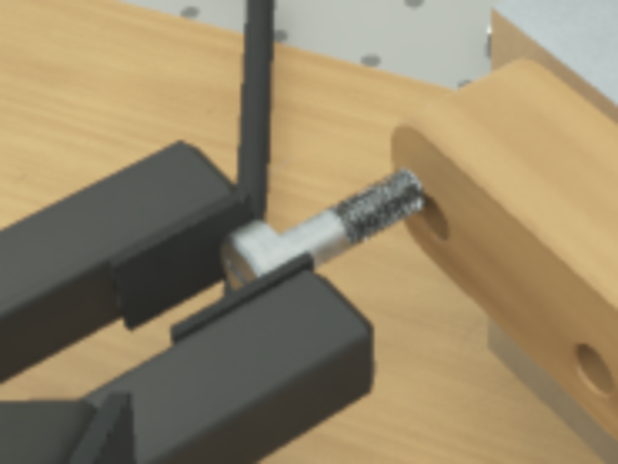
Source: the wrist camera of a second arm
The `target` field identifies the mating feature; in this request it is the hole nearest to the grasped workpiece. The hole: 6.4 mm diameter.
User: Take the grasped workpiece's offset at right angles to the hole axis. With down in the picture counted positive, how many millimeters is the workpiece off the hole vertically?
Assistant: -5 mm

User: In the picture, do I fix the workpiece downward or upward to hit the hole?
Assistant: Fix it downward in the picture.

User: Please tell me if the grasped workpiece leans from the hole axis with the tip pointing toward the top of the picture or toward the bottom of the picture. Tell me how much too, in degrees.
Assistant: 1 degree up

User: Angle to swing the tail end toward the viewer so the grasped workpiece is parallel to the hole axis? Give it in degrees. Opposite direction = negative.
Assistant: -2

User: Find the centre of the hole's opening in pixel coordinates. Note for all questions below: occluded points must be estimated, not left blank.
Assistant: (432, 218)

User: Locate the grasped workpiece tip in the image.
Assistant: (412, 188)

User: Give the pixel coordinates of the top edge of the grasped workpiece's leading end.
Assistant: (401, 167)

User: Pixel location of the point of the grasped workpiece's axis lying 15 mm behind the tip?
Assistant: (315, 242)

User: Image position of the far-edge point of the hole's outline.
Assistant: (423, 223)

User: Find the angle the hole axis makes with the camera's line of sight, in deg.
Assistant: 66

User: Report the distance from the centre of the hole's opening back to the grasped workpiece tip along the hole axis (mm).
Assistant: 0

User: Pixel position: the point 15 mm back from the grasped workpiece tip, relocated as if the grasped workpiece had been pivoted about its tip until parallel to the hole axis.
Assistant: (312, 240)

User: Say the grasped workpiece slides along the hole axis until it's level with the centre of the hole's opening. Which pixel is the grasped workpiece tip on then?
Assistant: (414, 187)
